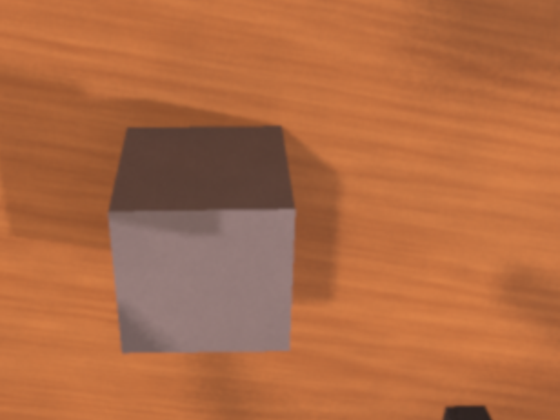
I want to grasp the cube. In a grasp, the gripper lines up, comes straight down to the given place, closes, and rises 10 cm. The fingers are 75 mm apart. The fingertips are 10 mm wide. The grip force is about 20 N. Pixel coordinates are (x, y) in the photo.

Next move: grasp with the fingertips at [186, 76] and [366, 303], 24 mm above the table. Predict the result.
It slips out as the fingers close.
